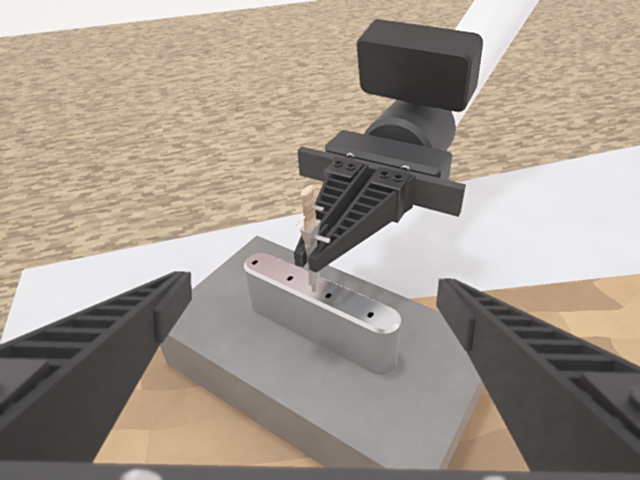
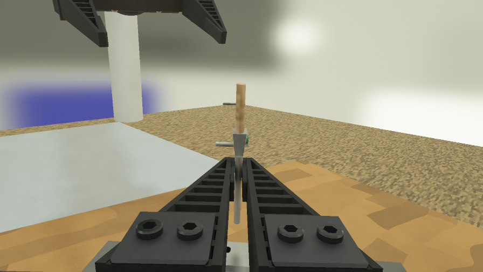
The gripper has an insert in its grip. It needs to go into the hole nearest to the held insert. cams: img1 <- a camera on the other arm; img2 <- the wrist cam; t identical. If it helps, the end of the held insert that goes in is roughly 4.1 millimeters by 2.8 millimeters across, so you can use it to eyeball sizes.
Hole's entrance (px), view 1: (328, 295)
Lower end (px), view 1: (314, 289)
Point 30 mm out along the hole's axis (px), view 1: (326, 252)
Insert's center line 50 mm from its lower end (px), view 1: (308, 209)
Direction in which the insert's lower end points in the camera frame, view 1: [0.04, 0.77, 0.63]
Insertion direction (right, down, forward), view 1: [0.04, 0.77, 0.63]
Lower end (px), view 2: (236, 221)
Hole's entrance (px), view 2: (227, 249)
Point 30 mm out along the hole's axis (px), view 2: (228, 184)
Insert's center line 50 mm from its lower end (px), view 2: (240, 109)
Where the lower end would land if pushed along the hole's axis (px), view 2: (236, 240)
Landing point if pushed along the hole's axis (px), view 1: (315, 301)

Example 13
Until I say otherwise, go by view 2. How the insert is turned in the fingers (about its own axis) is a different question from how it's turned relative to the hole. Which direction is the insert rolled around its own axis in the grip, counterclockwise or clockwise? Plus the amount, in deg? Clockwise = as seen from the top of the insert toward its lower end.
Can't tell exactly from this view: probably between 22.0 deg clockwise and 16.0 deg counterclockwise. I'd look again from closer, or from another side.

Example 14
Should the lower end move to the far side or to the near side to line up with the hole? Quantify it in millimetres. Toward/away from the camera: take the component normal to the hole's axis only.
Near side, 7 mm

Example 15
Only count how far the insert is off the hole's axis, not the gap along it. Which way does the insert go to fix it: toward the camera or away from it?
Toward the camera, 7 mm.

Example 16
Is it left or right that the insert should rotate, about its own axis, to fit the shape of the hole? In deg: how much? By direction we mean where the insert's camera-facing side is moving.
Can't tell exactly from this view: probably between 39.0 deg left and 0.0 deg. I'd look again from closer, or from another side.

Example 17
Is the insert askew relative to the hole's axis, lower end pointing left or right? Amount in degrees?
0.0 deg

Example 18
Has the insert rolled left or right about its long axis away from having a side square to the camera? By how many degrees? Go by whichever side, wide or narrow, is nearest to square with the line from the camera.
Hard to tell from this view: somewhere between 6.0 deg left and 33.0 deg right. I'd look again from closer, or from another side.

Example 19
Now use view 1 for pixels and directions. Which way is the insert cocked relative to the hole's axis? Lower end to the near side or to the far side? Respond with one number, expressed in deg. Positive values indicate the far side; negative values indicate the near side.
0.0
